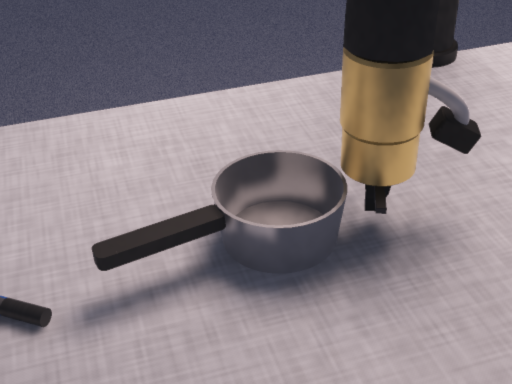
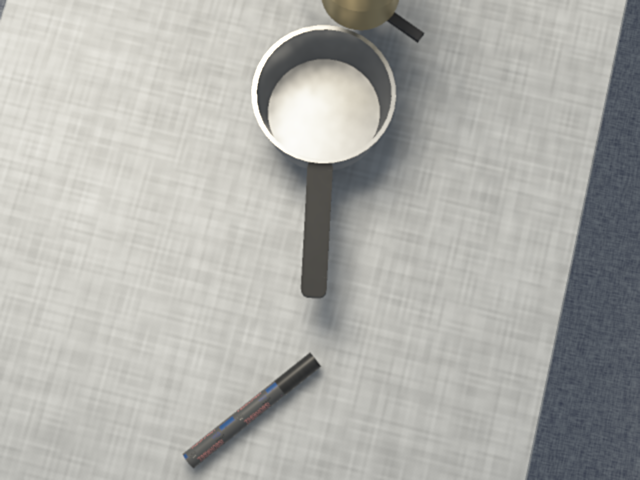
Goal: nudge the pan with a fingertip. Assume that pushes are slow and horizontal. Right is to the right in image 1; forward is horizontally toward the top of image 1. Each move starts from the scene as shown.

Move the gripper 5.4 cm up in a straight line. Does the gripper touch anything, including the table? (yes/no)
no

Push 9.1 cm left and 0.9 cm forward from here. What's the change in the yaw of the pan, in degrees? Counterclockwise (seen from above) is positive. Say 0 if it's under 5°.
16

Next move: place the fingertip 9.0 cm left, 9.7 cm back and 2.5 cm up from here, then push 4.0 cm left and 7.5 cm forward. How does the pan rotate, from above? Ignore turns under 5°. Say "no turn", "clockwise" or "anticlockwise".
clockwise

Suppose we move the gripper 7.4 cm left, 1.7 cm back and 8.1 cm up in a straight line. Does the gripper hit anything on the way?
Yes

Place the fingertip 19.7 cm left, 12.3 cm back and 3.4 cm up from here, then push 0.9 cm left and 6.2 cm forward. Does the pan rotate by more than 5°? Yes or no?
Yes

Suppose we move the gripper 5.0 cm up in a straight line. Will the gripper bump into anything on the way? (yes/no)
no
